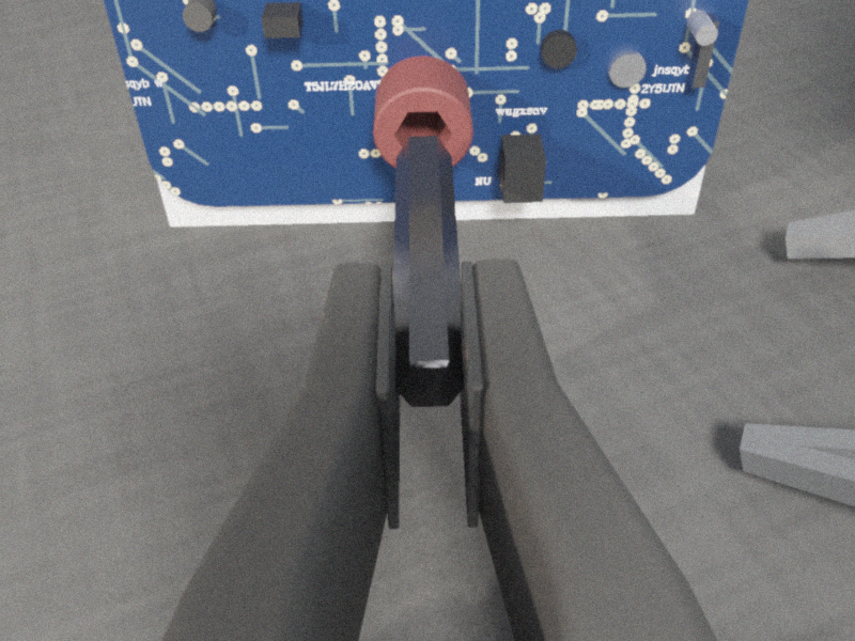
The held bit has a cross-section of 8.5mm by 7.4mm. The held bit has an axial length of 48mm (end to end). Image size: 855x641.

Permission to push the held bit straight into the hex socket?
Yes. It's lined up and straight, so push it straight in.
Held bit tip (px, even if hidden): (423, 155)
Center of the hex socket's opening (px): (423, 134)
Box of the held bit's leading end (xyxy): [401, 137, 446, 173]
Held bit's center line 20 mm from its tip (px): (425, 234)
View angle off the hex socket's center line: 30 deg
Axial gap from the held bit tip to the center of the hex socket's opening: 6.2 mm
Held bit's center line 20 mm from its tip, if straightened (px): (425, 234)
